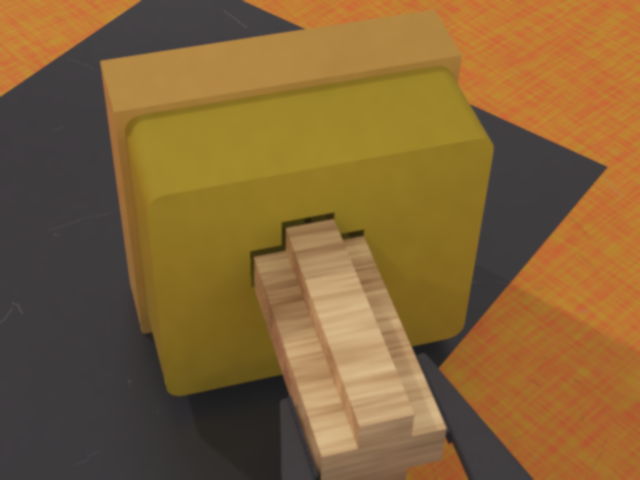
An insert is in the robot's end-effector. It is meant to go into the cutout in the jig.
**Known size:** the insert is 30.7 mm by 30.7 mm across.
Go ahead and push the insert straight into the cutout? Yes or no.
Yes. It's lined up and straight, so slide it straight in.
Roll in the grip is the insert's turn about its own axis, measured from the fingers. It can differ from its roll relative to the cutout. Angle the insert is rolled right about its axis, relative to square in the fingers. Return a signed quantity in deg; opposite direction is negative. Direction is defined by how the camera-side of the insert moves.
10
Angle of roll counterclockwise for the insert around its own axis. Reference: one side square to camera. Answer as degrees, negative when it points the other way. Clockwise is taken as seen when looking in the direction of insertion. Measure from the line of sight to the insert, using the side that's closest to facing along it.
-15
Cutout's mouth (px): (307, 258)
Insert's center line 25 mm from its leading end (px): (334, 331)
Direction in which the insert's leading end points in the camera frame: [-0.27, -0.70, 0.66]
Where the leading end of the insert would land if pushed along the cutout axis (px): (307, 258)
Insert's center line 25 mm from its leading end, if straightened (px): (335, 331)
